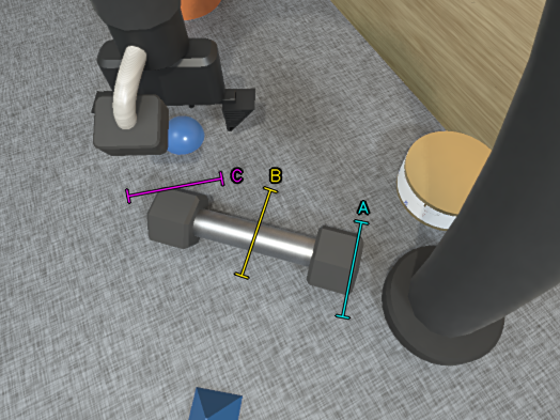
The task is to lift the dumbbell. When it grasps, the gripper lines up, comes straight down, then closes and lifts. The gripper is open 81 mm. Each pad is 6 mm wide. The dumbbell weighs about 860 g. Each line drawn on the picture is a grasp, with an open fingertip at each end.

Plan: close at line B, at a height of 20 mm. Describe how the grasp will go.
It's held firmly, and lifts cleanly.
